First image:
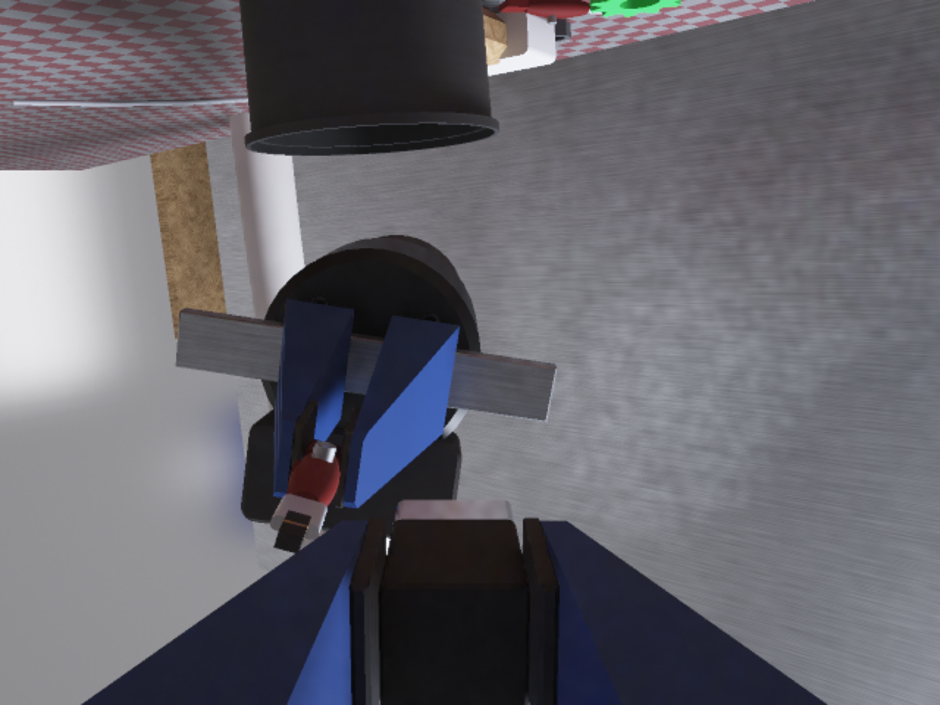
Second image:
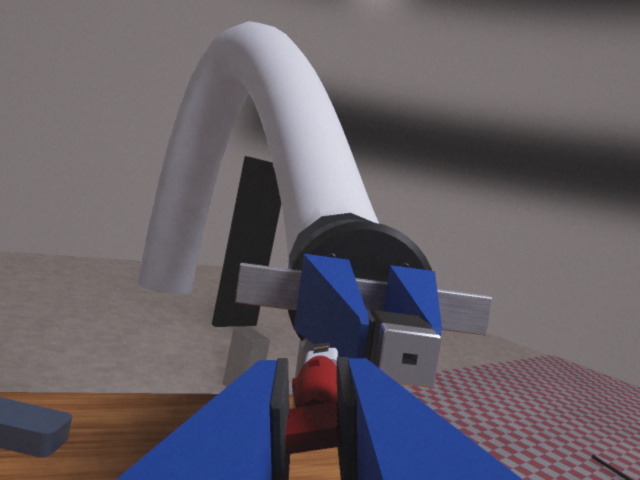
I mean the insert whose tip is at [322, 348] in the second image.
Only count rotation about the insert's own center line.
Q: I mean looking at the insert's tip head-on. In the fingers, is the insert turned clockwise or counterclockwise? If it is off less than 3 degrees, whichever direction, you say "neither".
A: clockwise
